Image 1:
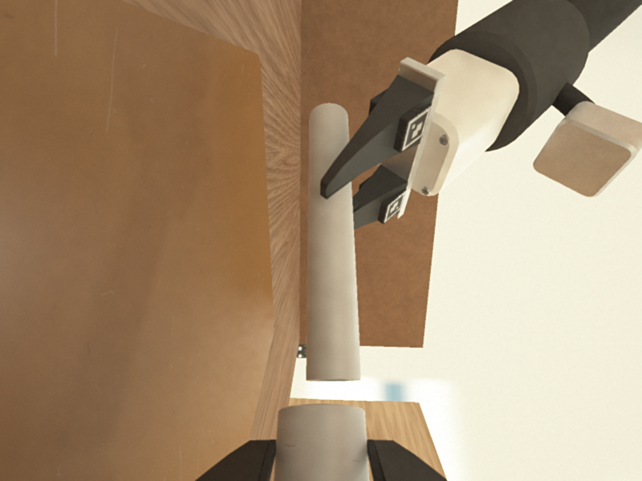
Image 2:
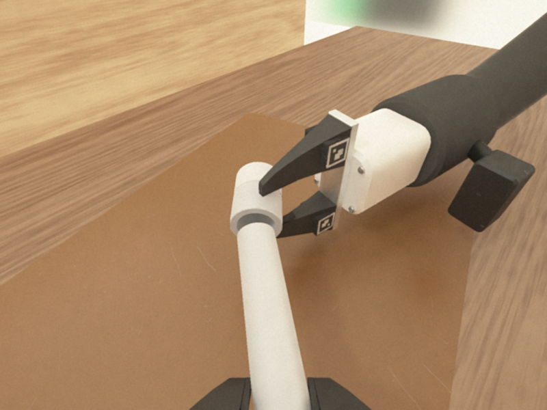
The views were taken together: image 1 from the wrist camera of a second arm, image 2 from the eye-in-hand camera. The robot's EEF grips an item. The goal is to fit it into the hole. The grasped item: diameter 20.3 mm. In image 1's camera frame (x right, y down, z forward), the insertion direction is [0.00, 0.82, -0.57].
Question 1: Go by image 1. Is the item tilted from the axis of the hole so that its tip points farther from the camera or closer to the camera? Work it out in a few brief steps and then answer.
Tip at (333, 380)
50 mm back along its center line: (331, 254)
If it were straight, that would be at (331, 263)
The difference has a component of 9.7 px closer to the camera
At about 1.19 px/mm, that's 9.7 / 1.19 = 8.2 mm
Its tail end leans asin(8.2 / 50) = 9° that way, so its tip points farther from the camera
=> Farther
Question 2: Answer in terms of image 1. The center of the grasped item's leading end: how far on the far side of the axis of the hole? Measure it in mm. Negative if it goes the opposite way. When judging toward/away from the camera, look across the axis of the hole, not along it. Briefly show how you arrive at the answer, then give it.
Image 1: tip at (333, 380), hole at (321, 411)
Image 2: tip at (255, 235), hole at (256, 226)
Let g be the gap along the axis, d the offset away from image 1's camera, and s the offset to the right in image 1
s ≈ 4.4 mm
In image 1 it looks 10.0 mm out along the axis: 0.99 g - 0.14 d = 10.0
In image 2 it looks 0.2 mm across the axis (right is positive): -1.0 d - 0.08 s = 0.2
Solving: g = 10.0 mm, d = -0.6 mm
=> -0.6
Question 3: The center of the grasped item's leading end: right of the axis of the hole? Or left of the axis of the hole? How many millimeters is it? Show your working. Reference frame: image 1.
Tip at (333, 380), hole at (321, 411)
Gap along the axis ≈ 10.1 mm
Pushed straight in, it lands at (334, 410)
Its miss has a component of 12.6 px right
Scale that way ≈ 2.85 px/mm
Offset = 12.6 / 2.85 = 4.4 mm
=> 4.4 mm right
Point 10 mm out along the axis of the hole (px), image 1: (321, 381)
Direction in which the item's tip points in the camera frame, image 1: [0.00, 0.91, -0.42]
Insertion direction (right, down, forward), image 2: [0.00, -0.71, 0.71]
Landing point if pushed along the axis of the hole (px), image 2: (256, 221)
